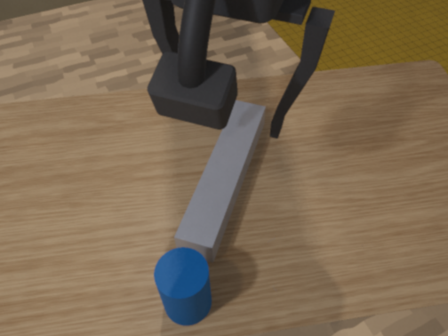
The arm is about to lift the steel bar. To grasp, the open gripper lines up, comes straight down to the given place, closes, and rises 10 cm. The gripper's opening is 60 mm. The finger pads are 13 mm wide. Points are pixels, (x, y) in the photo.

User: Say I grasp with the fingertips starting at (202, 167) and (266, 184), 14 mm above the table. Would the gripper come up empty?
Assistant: No
